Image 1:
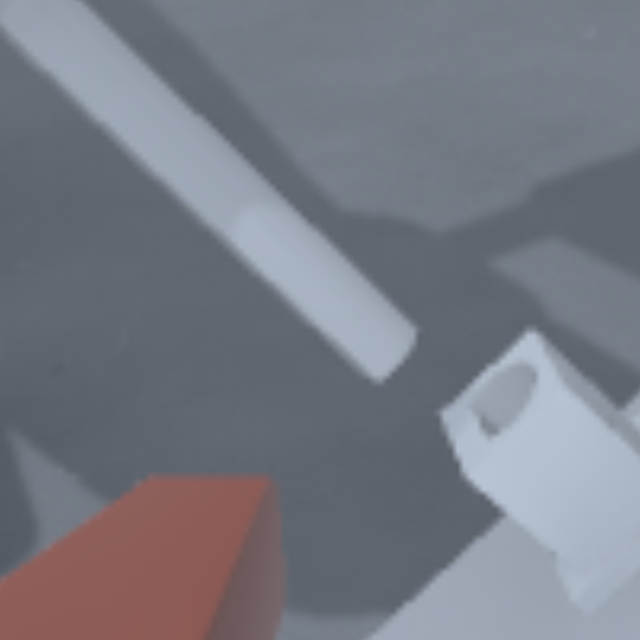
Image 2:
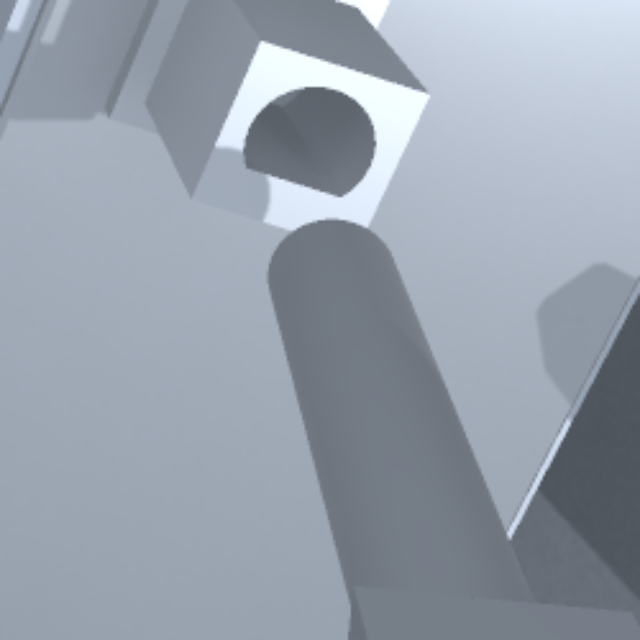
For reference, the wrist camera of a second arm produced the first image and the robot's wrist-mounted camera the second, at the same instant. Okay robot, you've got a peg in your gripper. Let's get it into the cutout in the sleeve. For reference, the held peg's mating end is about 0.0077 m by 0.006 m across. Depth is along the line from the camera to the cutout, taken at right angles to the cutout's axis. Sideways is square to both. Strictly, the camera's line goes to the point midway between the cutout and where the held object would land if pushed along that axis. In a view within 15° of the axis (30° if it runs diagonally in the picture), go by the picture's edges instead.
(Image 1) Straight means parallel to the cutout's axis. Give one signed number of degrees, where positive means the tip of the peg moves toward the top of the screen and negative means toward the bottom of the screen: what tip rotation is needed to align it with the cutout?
3

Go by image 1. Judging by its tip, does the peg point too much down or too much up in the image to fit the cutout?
down

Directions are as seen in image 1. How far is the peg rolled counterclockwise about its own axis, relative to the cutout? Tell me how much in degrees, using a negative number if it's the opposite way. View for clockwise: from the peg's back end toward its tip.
18

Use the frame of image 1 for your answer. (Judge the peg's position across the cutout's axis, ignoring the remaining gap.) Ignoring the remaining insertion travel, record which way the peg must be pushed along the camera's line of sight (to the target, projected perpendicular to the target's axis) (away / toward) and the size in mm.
Toward, 1 mm

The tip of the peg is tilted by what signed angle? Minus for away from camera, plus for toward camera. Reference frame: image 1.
+9°

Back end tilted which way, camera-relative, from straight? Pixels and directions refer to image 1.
Away from the camera.
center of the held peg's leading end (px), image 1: (385, 358)
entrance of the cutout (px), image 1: (500, 401)
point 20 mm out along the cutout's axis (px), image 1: (344, 262)
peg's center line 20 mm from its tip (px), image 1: (216, 197)
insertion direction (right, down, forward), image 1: [0.64, 0.57, 0.52]
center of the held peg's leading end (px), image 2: (331, 277)
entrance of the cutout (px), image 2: (309, 147)
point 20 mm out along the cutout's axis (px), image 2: (405, 295)
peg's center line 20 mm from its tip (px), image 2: (385, 439)
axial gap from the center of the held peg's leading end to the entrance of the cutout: 11 mm
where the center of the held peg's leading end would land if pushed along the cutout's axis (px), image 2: (286, 199)
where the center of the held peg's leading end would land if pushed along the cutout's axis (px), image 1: (468, 430)

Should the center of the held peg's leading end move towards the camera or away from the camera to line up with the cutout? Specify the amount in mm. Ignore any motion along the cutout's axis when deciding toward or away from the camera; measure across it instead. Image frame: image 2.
2 mm towards

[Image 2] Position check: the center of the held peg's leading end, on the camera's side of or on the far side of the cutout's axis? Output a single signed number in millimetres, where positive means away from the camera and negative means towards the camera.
2
